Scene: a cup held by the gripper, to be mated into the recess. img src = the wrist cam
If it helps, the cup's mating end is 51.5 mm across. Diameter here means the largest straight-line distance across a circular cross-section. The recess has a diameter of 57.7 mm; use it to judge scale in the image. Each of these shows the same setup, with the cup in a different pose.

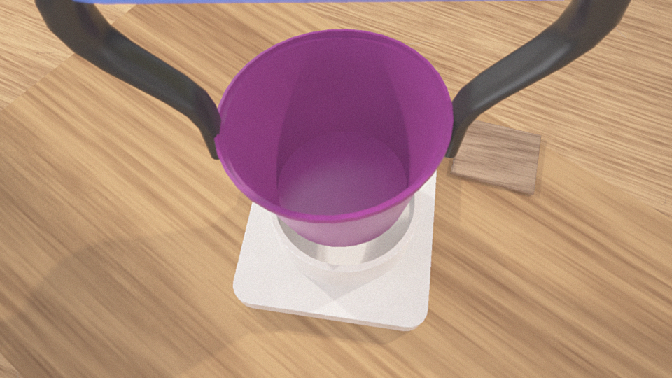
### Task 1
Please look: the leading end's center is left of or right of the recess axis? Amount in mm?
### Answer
Left, 1 mm
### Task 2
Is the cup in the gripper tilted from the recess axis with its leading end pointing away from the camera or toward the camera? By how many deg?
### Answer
Toward, 4 deg
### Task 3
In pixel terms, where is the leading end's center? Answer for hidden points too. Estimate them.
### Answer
(341, 185)
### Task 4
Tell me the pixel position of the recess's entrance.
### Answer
(344, 197)
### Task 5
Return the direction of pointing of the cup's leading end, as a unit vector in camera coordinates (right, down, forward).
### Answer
[0.09, 0.49, 0.87]

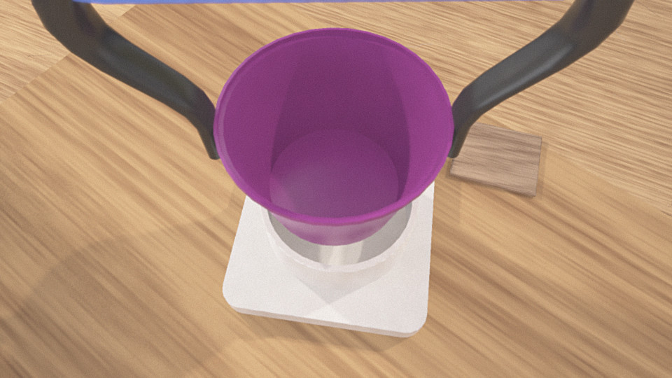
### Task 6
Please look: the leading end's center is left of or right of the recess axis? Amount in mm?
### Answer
Left, 2 mm
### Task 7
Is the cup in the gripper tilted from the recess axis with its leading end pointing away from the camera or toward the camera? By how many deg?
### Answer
0 deg
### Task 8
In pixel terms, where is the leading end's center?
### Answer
(333, 183)
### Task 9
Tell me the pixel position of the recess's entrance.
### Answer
(339, 195)
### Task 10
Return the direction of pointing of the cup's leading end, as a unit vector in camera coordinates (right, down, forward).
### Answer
[0.01, 0.47, 0.88]
